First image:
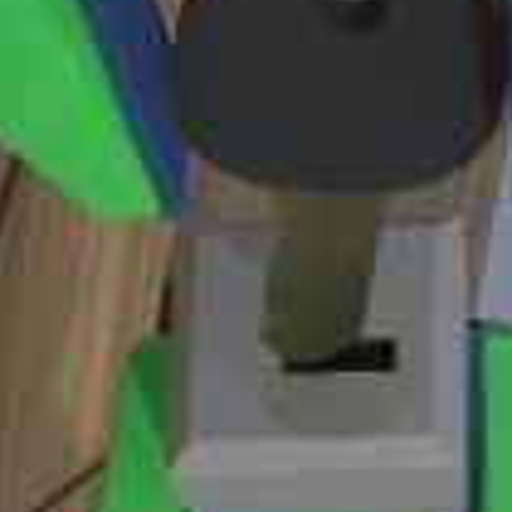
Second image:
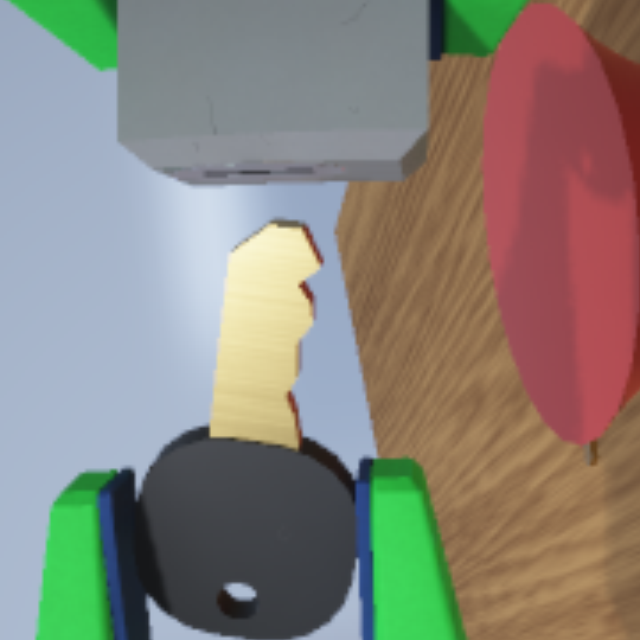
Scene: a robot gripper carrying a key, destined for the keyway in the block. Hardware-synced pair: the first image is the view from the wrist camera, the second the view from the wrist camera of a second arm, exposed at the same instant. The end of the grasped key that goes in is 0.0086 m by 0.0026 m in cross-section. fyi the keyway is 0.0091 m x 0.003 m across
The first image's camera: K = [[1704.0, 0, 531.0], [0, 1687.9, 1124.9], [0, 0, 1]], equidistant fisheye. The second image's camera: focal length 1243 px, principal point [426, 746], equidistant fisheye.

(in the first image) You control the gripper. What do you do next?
Tilt the key's rear end 15° left and 15° towards the camera, pivoting on its tip. Move the key 3 mm right. Then slide it straight in.
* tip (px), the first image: [299, 349]
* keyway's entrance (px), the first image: [339, 355]
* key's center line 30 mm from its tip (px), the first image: [341, 63]
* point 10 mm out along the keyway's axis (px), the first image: [327, 308]
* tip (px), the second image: [288, 223]
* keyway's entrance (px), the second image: [258, 172]
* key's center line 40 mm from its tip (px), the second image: [237, 625]
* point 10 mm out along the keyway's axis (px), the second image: [259, 289]
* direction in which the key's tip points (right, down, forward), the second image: [0.18, -0.77, -0.62]
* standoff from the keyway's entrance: 5 mm
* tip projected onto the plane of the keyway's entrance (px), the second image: [287, 169]
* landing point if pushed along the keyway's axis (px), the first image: [306, 369]
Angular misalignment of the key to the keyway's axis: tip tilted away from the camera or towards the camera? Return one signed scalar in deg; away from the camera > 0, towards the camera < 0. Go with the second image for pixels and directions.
-19
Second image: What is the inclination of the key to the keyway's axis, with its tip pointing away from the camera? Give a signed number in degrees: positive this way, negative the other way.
-19
